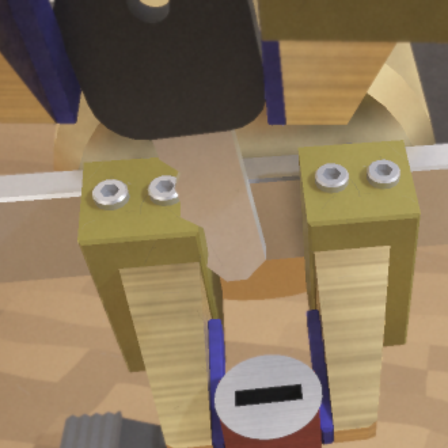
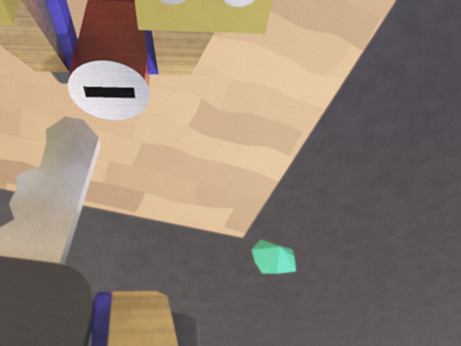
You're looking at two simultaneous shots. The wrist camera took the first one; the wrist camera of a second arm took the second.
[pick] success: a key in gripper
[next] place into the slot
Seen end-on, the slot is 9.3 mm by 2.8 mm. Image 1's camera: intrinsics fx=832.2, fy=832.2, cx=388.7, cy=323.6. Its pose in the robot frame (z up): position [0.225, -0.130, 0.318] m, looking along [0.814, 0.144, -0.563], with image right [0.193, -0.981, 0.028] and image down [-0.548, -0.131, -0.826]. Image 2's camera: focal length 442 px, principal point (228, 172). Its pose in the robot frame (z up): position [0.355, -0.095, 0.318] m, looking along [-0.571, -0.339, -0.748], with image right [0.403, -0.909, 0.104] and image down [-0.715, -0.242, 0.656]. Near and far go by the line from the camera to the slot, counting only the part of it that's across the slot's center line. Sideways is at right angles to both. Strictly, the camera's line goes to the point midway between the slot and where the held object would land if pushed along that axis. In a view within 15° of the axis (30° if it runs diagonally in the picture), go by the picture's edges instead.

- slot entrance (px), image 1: (268, 395)
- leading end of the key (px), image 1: (237, 274)
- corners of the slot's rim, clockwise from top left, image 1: (234, 391), (301, 383), (303, 399), (235, 407)
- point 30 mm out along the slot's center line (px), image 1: (247, 229)
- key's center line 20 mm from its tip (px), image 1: (198, 148)
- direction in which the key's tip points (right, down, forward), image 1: [0.09, 0.67, 0.74]
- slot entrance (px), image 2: (109, 92)
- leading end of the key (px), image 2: (74, 123)
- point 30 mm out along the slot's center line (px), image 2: (87, 235)
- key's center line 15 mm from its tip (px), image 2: (43, 207)
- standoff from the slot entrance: 15.6 mm
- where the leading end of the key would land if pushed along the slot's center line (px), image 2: (88, 55)
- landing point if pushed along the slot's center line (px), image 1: (249, 352)
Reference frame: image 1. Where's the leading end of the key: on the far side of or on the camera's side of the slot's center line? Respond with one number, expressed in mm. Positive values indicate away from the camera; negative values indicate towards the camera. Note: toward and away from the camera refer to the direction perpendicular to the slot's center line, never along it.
8.4
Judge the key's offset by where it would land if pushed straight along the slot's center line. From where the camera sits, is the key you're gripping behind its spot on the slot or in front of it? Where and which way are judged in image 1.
Behind
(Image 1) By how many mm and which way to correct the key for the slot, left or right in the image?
1.9 mm right
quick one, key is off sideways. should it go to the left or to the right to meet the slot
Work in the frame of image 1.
to the right
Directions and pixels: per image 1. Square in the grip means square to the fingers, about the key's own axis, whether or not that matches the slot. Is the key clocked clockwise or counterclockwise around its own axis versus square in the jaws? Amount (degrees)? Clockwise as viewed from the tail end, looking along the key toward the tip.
0°
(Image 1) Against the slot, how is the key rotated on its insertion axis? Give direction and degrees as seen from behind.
Clockwise 5°
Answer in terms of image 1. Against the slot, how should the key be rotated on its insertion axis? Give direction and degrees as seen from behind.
Anticlockwise 5°
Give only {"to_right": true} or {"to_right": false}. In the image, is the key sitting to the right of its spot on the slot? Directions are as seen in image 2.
{"to_right": false}
